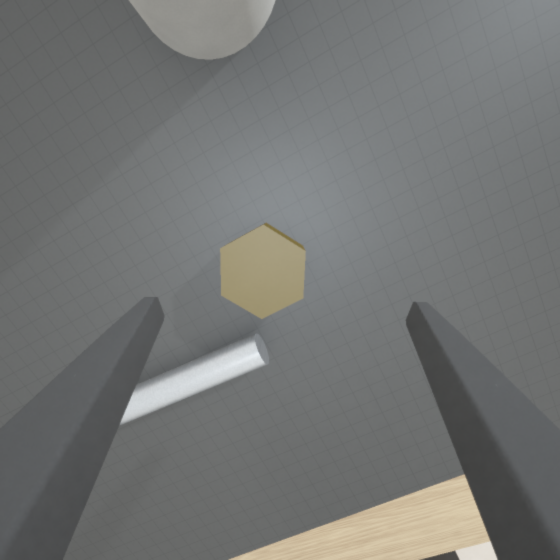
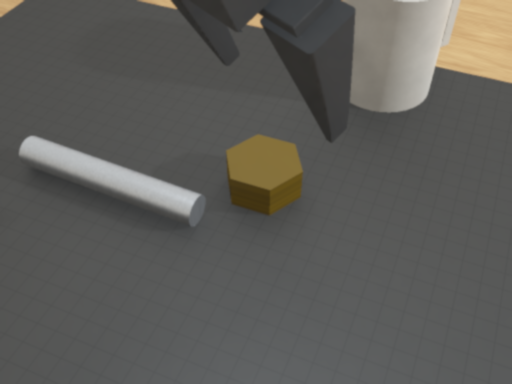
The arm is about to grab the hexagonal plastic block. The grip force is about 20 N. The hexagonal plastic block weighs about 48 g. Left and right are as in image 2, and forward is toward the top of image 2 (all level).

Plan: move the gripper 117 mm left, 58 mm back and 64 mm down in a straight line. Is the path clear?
Yes.
